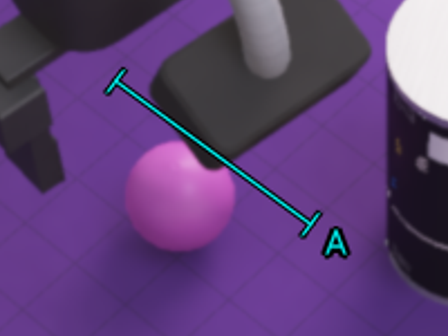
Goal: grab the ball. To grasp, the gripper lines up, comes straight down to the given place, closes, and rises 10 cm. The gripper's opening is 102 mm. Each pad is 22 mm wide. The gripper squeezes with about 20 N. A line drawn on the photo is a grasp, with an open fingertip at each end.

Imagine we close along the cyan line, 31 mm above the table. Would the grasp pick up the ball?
No
